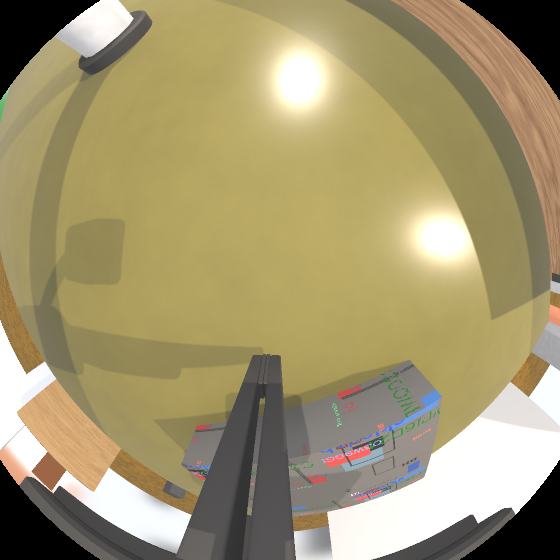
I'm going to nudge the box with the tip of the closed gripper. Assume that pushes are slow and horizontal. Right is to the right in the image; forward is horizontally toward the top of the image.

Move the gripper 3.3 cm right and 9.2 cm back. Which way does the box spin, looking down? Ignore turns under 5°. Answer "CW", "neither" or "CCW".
neither

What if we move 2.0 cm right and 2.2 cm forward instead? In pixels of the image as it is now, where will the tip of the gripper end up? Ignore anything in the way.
(304, 328)

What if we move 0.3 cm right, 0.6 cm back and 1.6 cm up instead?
(271, 387)

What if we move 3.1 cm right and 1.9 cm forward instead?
(324, 332)
